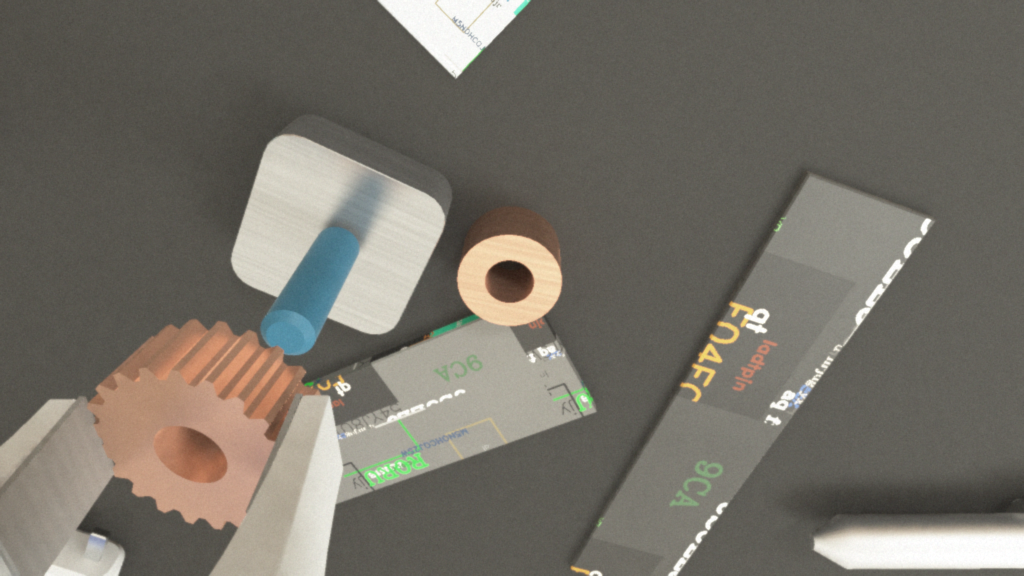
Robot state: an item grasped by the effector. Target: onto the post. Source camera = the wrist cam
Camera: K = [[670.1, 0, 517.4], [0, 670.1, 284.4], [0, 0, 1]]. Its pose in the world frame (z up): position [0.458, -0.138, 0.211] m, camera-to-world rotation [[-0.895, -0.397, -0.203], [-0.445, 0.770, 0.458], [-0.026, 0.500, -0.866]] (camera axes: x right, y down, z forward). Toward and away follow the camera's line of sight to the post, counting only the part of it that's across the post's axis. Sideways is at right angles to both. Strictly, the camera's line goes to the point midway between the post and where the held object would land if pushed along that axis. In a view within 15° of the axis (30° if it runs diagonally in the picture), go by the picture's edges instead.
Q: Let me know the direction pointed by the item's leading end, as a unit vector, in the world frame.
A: [-0.11, -0.07, -0.99]
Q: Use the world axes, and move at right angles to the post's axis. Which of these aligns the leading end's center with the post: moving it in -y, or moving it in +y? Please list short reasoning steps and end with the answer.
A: Move right ≈ 2.6 mm, along [-0.99, 0.12, 0.00]
Move away from the camera ≈ 4.2 mm, along [0.12, 0.99, 0.00]
y: 2.6 × 0.12 + 4.2 × 0.99 = 4.5 mm
Final answer: +y
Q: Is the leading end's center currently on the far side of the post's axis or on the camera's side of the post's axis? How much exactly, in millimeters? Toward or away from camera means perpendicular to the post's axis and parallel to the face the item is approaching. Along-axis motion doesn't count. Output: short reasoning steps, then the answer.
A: Leading end at (232, 401), post at (285, 337)
Gap along the axis ≈ 28.8 mm
Pushed straight on, it lands at (282, 320)
Its miss has a component of 14.3 px towards the camera
Scale that way ≈ 3.44 px/mm
Offset = 14.3 / 3.44 = 4.2 mm
Final answer: 4.2 mm to the camera's side
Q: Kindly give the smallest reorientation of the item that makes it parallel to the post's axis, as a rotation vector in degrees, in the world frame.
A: [4, -6, 0]
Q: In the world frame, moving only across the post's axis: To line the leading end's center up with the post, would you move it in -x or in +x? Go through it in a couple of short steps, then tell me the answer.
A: Move right ≈ 2.6 mm, along [-0.99, 0.12, 0.00]
Move away from the camera ≈ 4.2 mm, along [0.12, 0.99, 0.00]
x: 2.6 × -0.99 + 4.2 × 0.12 = -2.1 mm
Final answer: -x
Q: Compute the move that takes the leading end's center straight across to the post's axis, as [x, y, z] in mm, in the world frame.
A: [-2.1, 4.5, 0.0]
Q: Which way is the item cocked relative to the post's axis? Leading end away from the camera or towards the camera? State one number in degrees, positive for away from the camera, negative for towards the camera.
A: -5
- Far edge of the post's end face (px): (277, 350)
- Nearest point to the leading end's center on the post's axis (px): (237, 421)
